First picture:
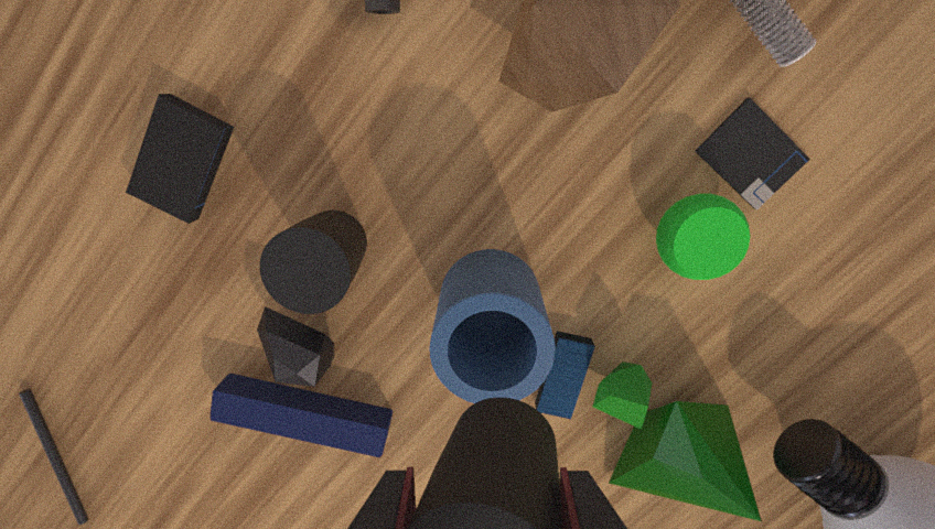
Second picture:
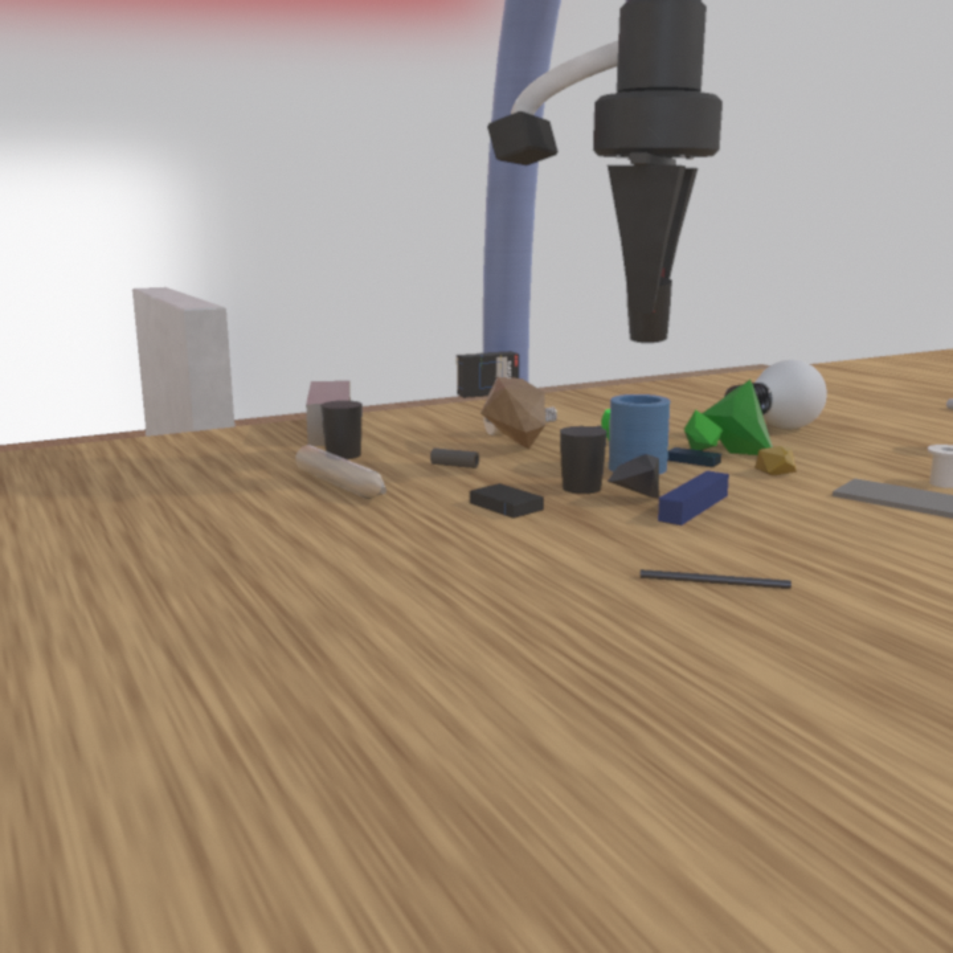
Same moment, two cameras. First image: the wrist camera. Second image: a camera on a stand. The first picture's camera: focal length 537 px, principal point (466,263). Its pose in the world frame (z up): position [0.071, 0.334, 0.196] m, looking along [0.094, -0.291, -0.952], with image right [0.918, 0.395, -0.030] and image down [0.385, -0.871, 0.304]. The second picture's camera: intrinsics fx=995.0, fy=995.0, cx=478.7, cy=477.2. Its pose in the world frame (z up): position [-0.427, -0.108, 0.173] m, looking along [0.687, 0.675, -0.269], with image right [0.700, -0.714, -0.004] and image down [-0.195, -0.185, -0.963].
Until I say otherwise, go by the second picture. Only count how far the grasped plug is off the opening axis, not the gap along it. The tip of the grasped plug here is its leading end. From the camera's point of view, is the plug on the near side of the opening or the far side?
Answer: The far side.
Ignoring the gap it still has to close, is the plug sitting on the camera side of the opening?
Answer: No
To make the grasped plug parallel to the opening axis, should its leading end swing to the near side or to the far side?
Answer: Near side
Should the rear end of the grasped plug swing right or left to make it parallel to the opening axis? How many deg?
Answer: Right, 2°
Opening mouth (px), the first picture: (492,351)
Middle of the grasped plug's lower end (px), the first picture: (504,441)
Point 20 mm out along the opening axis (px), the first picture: (493,385)
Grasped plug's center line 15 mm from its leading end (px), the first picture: (496,485)
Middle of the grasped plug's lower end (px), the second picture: (648,338)
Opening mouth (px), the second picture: (640,399)
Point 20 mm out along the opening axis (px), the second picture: (641,369)
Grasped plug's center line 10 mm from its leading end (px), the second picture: (648,322)
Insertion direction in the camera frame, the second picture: [0.00, 0.96, 0.27]
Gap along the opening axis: 40.0 mm
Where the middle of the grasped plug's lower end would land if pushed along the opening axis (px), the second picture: (645,399)
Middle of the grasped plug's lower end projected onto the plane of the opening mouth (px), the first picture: (499,361)
